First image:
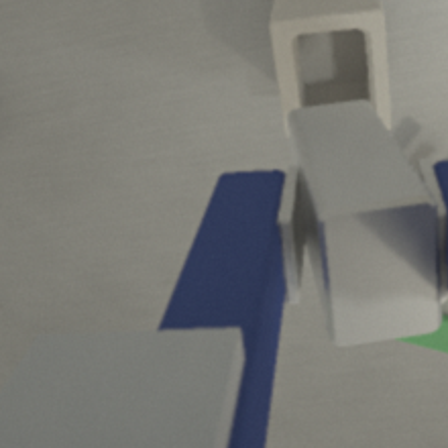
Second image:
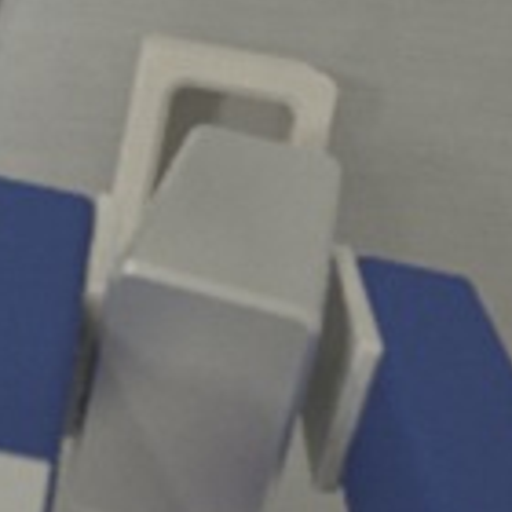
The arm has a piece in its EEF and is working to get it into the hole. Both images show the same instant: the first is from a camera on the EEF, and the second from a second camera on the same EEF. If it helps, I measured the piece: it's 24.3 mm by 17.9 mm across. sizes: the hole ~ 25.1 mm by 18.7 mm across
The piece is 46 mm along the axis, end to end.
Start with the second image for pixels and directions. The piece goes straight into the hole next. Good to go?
No. Tilt the piece's back end 11.4 degrees to the right and 6.8 degrees toward the top of the picture, pivoting on its leading end. Then slide it straight in.

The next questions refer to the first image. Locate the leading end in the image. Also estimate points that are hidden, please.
(332, 157)

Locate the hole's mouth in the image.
(332, 78)

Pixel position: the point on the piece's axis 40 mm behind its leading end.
(374, 254)

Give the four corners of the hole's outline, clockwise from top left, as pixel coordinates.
(290, 37), (365, 29), (372, 118), (301, 124)

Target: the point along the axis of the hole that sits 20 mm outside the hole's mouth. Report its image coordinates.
(332, 117)

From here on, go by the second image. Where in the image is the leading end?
(244, 234)

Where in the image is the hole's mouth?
(220, 178)

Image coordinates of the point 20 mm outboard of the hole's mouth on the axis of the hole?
(231, 206)

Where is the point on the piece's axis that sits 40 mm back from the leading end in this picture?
(195, 383)

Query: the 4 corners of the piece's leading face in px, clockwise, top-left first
(198, 127), (336, 162), (288, 337), (158, 301)

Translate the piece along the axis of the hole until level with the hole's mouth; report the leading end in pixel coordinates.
(220, 178)

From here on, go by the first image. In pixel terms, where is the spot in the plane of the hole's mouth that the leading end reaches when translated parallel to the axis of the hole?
(332, 79)

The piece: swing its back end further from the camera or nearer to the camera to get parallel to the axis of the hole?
Further

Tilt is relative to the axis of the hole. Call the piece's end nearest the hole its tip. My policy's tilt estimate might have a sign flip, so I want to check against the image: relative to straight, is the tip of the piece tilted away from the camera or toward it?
The tip is tilted away from the camera.
